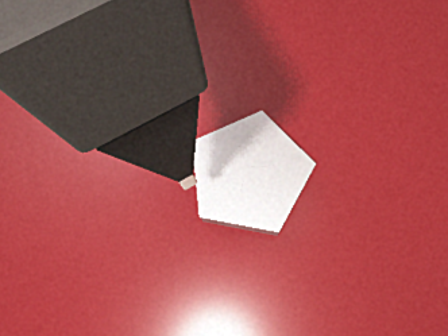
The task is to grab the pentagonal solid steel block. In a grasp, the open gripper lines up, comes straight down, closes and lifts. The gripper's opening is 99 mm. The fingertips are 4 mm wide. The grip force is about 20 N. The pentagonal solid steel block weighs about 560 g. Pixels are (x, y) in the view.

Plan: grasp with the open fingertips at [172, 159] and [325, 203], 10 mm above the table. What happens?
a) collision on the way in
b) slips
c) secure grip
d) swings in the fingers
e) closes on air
c
